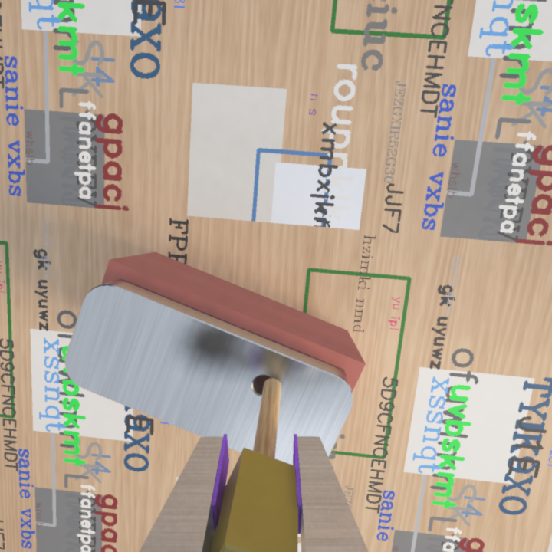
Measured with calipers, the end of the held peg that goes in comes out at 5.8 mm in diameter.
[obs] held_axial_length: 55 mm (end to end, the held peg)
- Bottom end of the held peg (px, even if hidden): [272, 384]
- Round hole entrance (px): [263, 385]
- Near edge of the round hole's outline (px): [264, 375]
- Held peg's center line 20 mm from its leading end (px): [266, 430]
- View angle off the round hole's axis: 27°
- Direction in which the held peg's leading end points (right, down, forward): [0.07, -0.31, 0.95]
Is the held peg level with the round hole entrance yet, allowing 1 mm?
Yes
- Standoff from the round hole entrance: 0.6 mm
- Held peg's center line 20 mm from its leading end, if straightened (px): [268, 418]
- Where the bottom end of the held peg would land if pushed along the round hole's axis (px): [272, 383]
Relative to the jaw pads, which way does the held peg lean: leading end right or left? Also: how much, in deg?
4° right
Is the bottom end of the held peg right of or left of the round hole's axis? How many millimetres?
3.1 mm right
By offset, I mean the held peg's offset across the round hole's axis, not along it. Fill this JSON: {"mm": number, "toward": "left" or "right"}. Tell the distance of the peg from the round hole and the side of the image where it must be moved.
{"mm": 3.1, "toward": "left"}
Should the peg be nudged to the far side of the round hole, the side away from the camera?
Yes
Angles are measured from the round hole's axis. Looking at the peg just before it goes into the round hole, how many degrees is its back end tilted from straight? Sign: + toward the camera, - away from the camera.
-10°
